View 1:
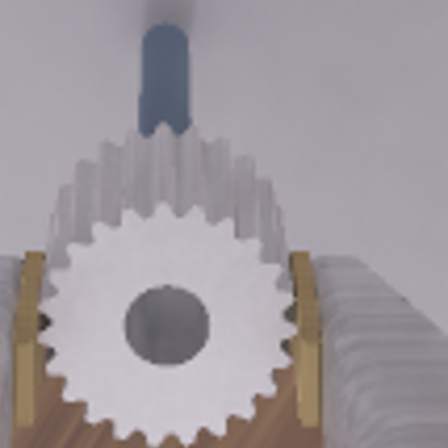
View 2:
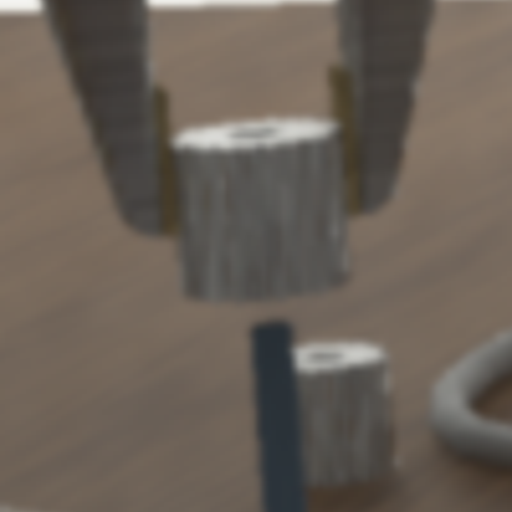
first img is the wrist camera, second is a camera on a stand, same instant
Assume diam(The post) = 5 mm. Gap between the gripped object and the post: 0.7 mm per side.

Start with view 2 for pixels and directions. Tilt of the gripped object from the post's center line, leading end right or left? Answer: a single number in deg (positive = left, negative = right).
0.0
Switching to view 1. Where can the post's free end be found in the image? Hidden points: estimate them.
x=164, y=213
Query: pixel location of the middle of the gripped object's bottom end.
x=167, y=235
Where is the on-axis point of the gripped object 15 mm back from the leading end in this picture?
x=167, y=312
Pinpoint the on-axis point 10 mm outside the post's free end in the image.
x=164, y=261
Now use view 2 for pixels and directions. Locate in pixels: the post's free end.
x=271, y=324
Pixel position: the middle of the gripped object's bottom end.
x=266, y=287
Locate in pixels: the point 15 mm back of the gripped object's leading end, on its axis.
x=256, y=155
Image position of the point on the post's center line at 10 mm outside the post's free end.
x=264, y=236
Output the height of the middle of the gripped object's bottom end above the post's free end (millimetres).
4.2 mm
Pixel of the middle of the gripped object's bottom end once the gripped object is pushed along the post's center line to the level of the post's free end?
x=268, y=323
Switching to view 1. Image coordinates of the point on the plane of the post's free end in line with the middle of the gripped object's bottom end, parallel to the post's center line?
x=167, y=215
